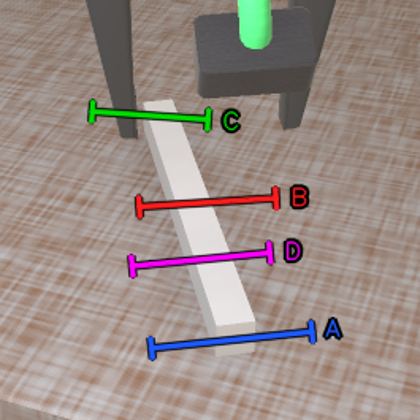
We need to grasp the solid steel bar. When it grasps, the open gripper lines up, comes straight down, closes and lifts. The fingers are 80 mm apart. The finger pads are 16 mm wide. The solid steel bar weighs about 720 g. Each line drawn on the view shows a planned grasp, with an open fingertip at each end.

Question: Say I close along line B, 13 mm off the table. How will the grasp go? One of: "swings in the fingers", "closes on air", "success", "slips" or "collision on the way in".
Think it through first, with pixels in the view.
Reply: Open fingertips: (139, 206) and (276, 198)
Way in: clear.
The fingers overlap it by 7 mm from their tips.
Width at the pads: 19 mm
Once gripped, the pads press on it head-on.
Weight: about 720 g
Center of mass: (190, 209), 2 mm horizontally from the middle of where it's gripped
The pads can hold that.
Answer: success
